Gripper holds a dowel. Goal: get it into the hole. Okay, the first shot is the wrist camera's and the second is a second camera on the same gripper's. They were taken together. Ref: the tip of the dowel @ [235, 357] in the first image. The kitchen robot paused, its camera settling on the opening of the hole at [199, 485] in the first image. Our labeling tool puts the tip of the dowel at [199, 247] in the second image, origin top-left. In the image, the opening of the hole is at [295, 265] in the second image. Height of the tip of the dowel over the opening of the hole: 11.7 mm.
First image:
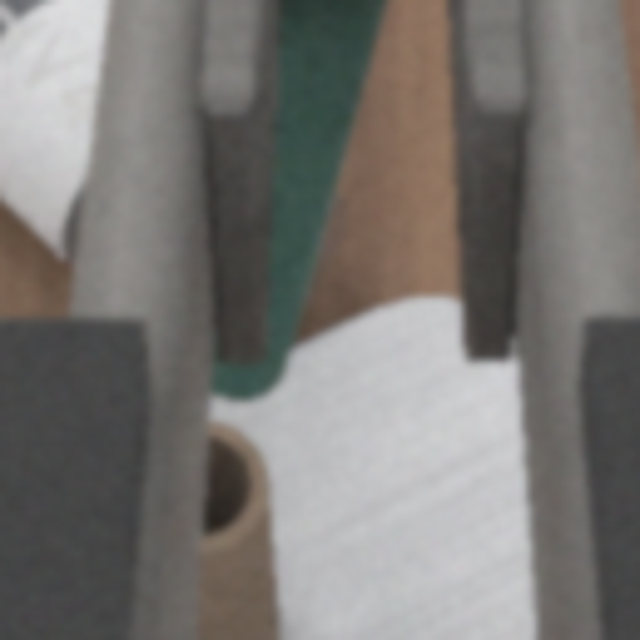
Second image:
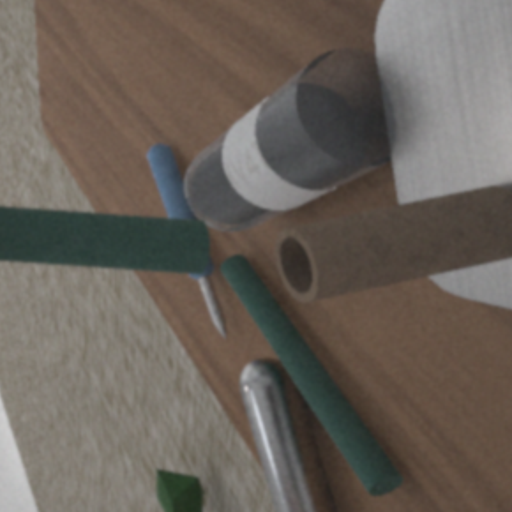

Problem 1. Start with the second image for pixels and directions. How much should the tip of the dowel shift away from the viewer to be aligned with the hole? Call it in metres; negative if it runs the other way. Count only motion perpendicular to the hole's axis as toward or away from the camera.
-0.0011
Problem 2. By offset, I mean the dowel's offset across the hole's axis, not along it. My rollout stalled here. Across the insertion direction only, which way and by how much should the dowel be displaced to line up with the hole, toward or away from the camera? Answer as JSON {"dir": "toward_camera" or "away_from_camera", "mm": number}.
{"dir": "toward_camera", "mm": 1.1}
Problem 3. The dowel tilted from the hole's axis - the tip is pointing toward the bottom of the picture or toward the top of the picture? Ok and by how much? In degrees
15° down
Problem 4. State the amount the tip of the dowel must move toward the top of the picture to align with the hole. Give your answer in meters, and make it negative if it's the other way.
-0.0049
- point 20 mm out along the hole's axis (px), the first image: [181, 355]
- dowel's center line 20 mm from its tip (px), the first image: [284, 164]
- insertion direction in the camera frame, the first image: [0.00, 0.66, 0.75]
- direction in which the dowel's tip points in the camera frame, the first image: [-0.19, 0.77, 0.61]
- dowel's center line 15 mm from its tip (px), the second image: [88, 239]
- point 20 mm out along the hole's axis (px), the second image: [151, 295]
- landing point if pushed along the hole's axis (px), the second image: [281, 230]
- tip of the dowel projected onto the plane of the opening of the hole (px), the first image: [242, 432]
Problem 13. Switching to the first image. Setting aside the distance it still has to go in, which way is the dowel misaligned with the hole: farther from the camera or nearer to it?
Farther
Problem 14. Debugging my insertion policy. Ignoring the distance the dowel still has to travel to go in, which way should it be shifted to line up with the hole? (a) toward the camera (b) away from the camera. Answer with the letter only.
a
